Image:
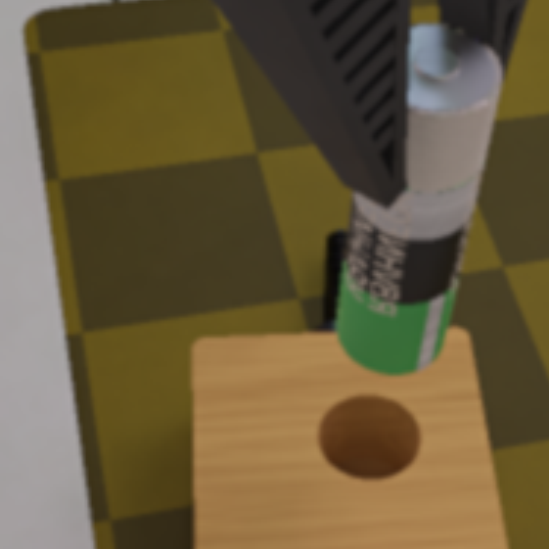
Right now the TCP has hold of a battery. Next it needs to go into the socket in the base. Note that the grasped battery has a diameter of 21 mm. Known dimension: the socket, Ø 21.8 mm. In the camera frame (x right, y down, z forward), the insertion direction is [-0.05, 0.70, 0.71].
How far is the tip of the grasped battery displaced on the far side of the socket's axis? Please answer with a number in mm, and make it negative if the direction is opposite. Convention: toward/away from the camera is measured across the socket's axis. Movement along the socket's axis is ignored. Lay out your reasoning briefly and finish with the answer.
Bottom at [390, 331], socket at [369, 436]
Gap along the axis ≈ 37.3 mm
Pushed straight in, it lands at [379, 444]
Its miss has a component of 7.1 px to the near side
Scale that way ≈ 3.93 px/mm
Offset = 7.1 / 3.93 = 1.8 mm
Final answer: -1.8

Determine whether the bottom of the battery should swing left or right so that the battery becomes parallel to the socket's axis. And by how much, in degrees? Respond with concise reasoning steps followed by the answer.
Bottom at [390, 331]
50 mm back along its center line: [421, 154]
If it were straight, that would be at [409, 141]
The difference has a component of 12.9 px right
At about 5.99 px/mm, that's 12.9 / 5.99 = 2.2 mm
Its top leans asin(2.2 / 50) = 3° that way, so its bottom points left
Final answer: right, 3°

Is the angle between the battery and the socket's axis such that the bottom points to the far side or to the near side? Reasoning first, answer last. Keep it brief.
If it were straight, the battery would be seen about 40° from end-on
It's seen about 37° from end-on
Its top leans 40 - 37 = 3° to the near side, so its bottom points to the far side
Final answer: far side

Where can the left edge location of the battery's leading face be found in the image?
[336, 324]

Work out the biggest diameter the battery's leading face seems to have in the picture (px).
109 px

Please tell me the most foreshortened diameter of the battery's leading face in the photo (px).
87 px

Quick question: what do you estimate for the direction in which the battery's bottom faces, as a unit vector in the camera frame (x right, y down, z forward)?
[-0.09, 0.66, 0.75]

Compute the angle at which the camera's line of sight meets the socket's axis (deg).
36°

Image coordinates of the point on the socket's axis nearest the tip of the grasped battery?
[379, 322]
